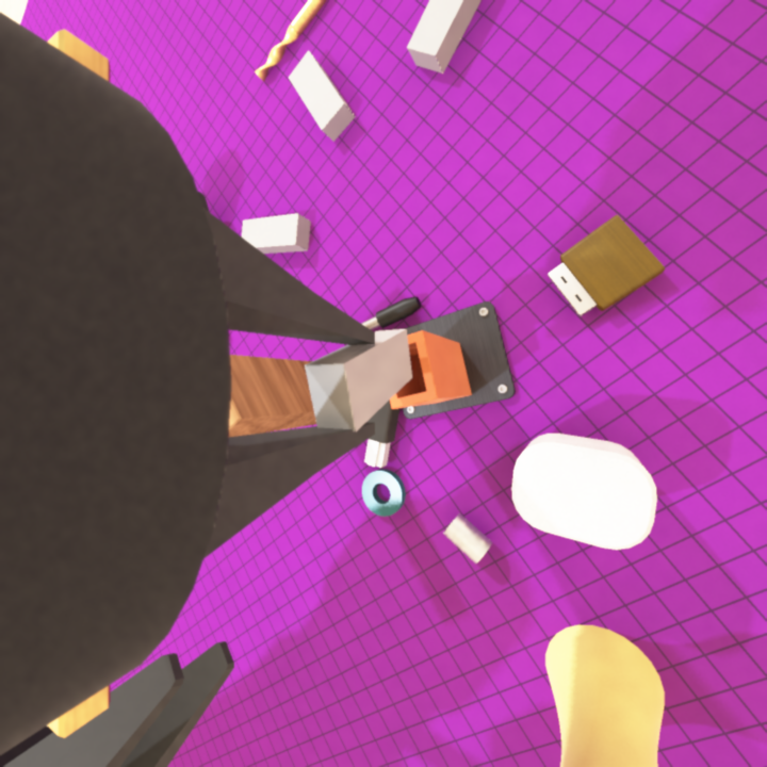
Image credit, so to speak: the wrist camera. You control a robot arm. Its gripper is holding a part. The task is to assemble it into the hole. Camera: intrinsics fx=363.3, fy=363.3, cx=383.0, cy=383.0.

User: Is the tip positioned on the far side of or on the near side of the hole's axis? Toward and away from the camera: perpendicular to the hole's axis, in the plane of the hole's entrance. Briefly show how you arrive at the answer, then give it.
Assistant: Tip at [394, 354], hole at [406, 370]
Gap along the axis ≈ 6.6 mm
Pushed straight in, it lands at [401, 355]
Its miss has a component of 6.5 px to the far side
Scale that way ≈ 2.14 px/mm
Offset = 6.5 / 2.14 = 3.0 mm
Answer: far side

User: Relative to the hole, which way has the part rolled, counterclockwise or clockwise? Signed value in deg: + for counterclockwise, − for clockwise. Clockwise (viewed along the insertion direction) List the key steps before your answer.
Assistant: Across its tip, its midline runs from [391, 329] to [397, 377]
Matched to the hole, that would run from [386, 331] to [403, 377]
So it's rolled about 13° clockwise
Answer: -13

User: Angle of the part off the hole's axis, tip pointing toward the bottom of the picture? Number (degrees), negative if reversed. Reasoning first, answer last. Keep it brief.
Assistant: Tip at [394, 354]
50 mm back along its center line: [334, 396]
If it were straight, that would be at [317, 342]
The difference has a component of 51.7 px toward the bottom of the picture
At about 3.46 px/mm, that's 51.7 / 3.46 = 14.9 mm
Its back end leans asin(14.9 / 50) = 17° that way, so its tip points toward the top of the picture
Answer: -17

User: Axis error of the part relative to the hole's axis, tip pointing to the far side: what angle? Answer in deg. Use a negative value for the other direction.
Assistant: 7

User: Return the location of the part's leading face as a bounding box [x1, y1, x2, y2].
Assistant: [377, 328, 412, 378]

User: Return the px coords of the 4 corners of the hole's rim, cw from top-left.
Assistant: [387, 351], [415, 341], [426, 391], [397, 398]

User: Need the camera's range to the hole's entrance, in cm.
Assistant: 15.4 cm

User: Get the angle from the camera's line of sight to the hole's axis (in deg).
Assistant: 25°

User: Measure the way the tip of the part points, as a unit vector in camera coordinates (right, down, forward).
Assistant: [0.38, -0.31, 0.87]
